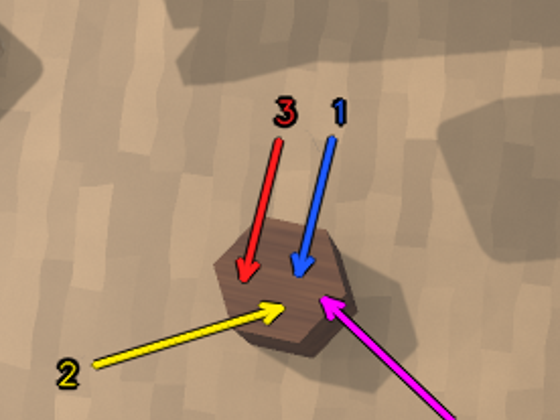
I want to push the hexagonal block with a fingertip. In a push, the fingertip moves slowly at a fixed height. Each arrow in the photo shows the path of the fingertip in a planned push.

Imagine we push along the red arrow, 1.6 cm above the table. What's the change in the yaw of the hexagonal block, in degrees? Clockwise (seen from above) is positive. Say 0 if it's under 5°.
-30
